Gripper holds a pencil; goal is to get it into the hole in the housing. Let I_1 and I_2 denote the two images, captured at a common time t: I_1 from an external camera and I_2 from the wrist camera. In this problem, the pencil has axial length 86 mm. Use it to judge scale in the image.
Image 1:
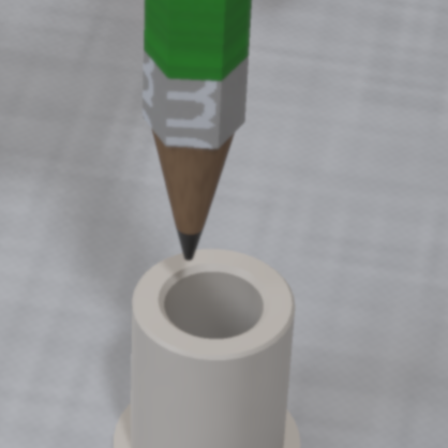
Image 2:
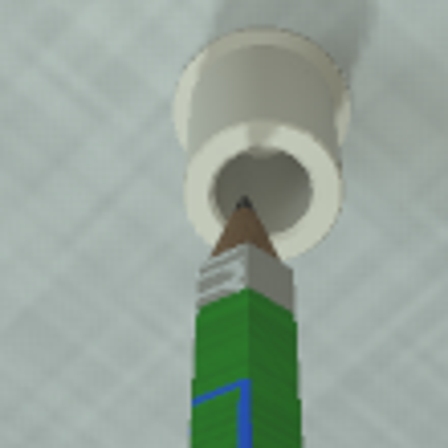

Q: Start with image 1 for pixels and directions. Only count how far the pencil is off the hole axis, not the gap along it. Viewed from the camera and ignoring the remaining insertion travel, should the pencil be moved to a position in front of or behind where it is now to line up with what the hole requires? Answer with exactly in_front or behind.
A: in_front

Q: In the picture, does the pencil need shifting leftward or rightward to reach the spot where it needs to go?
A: It needs shifting rightward.

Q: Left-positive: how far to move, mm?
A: -3.1 mm
